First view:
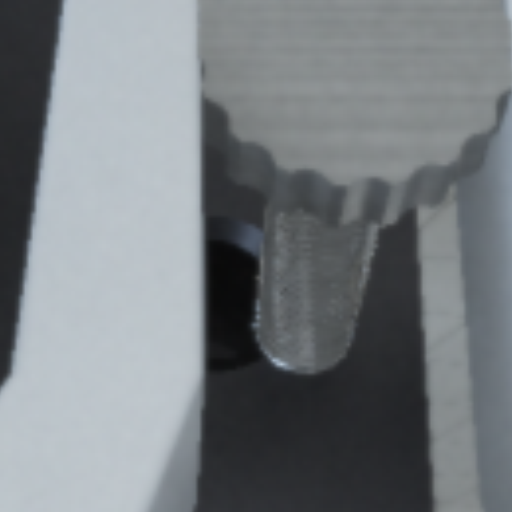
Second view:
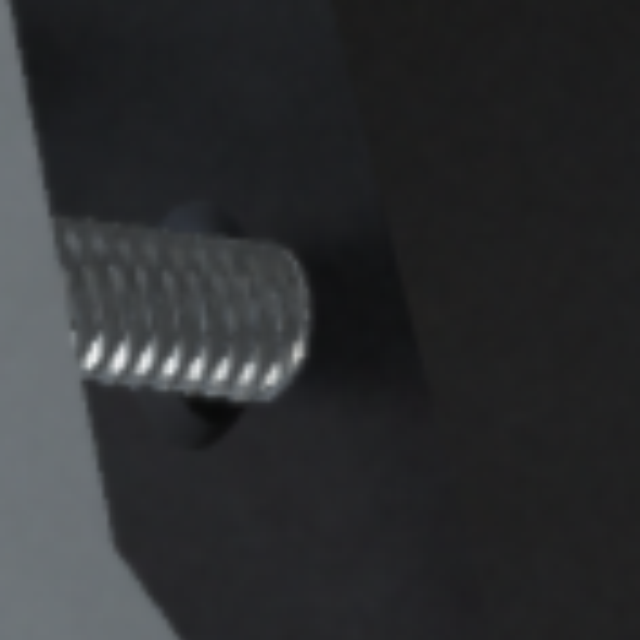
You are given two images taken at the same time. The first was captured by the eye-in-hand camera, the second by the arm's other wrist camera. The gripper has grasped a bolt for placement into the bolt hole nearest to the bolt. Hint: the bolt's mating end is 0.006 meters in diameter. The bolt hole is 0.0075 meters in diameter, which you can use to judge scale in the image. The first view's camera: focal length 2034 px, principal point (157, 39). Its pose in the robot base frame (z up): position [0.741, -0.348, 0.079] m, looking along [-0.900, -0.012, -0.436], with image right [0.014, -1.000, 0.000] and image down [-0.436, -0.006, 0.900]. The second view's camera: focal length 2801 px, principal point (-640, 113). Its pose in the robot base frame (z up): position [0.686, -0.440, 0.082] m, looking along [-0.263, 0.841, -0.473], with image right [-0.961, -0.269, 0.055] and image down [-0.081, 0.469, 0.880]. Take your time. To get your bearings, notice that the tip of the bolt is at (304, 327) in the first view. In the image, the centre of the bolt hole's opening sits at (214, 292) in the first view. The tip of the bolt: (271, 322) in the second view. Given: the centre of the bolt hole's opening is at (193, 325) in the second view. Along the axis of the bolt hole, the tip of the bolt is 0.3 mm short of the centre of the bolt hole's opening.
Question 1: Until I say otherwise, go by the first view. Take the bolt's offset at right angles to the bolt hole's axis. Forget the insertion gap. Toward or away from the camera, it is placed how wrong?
Too much toward the camera
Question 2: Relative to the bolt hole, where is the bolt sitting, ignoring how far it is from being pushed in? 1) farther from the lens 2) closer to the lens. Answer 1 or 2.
2
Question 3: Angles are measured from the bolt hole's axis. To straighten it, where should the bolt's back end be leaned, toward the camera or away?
It should be leaned toward the camera.
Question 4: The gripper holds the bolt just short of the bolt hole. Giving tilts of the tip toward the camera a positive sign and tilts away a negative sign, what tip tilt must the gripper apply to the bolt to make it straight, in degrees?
-3°
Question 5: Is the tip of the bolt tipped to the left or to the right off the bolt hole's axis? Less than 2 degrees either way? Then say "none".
none
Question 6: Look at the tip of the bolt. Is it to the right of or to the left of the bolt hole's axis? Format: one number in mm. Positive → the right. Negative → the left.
+5.6
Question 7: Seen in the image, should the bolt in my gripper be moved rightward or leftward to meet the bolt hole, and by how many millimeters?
Leftward, 5.6 mm
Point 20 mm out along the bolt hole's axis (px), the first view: (230, 164)
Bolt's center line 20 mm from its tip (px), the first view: (329, 183)
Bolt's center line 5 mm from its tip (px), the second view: (148, 307)
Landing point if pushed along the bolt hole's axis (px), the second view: (278, 323)
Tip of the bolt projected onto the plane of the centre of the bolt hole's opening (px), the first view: (303, 329)
